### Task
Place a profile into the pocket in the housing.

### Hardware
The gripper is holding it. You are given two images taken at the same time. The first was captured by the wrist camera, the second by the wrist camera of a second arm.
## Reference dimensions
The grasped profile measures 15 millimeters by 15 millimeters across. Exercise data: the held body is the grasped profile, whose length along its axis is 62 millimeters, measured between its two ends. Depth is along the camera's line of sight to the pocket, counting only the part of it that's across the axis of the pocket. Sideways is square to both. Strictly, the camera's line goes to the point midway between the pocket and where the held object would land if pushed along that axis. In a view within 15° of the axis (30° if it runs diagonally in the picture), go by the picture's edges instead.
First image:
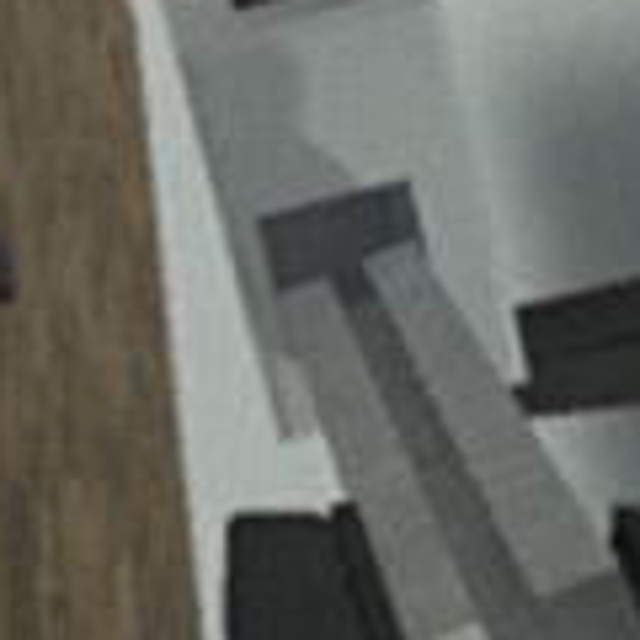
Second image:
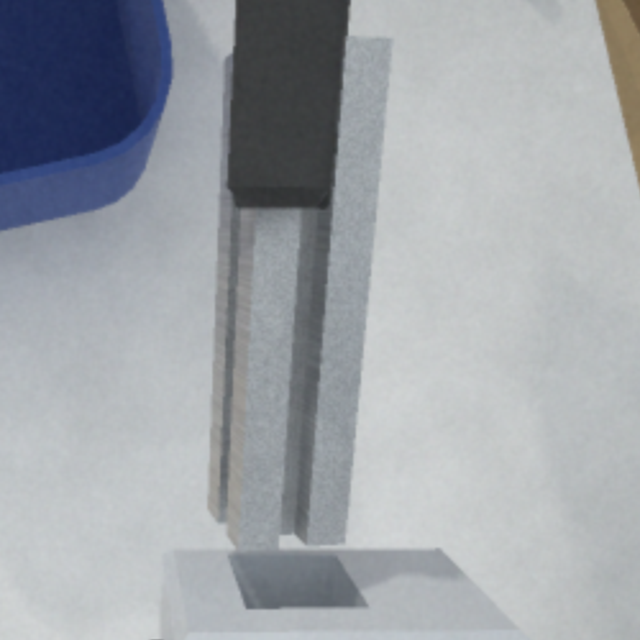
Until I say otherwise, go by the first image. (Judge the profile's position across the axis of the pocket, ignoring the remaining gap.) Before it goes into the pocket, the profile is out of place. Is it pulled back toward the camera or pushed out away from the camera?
Pushed out

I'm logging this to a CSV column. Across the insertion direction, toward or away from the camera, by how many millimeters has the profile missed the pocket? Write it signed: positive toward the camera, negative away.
-4

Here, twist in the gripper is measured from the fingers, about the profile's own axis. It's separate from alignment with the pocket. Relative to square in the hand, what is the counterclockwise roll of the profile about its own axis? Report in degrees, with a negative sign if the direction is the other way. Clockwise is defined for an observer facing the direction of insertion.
+25

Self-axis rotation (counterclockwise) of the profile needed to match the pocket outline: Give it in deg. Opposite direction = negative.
-9

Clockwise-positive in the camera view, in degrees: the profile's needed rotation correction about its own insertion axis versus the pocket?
9°

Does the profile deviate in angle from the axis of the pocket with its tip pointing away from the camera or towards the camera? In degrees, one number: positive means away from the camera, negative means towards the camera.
0

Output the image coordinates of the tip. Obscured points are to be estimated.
(372, 331)

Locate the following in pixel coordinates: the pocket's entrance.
(350, 270)

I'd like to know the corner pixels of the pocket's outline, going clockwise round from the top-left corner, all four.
(254, 217), (409, 176), (444, 321), (292, 361)

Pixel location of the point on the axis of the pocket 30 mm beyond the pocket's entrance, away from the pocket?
(408, 389)

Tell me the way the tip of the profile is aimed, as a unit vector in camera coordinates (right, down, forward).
[-0.02, -0.22, 0.98]

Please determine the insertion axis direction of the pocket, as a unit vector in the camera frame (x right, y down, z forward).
[-0.02, -0.22, 0.98]

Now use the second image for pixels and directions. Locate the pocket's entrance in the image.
(293, 579)

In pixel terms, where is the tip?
(272, 525)

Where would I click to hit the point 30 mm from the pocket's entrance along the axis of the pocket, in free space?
(308, 377)

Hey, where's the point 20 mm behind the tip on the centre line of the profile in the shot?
(281, 388)

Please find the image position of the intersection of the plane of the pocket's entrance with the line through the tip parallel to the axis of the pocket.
(269, 579)

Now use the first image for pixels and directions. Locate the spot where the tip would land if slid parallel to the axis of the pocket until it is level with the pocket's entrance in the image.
(357, 300)

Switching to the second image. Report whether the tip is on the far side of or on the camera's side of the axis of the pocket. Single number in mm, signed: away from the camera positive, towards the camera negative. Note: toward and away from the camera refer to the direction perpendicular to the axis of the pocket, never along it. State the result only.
-1
